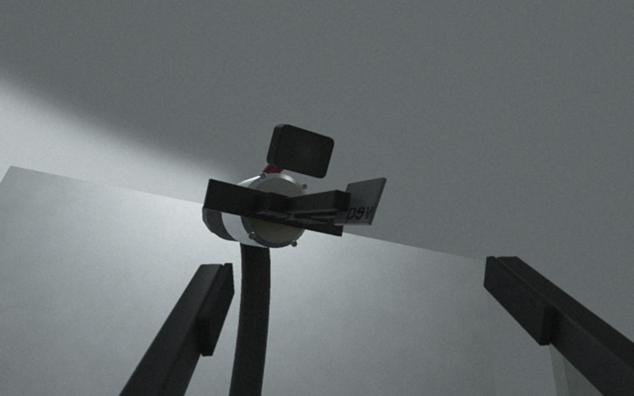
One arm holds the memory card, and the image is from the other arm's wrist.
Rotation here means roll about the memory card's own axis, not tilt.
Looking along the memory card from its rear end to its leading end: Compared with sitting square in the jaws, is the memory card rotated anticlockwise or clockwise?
anticlockwise

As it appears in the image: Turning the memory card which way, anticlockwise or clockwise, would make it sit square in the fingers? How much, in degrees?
13° anticlockwise

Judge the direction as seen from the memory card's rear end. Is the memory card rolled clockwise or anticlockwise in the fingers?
anticlockwise

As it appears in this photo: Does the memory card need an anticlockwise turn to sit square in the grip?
yes
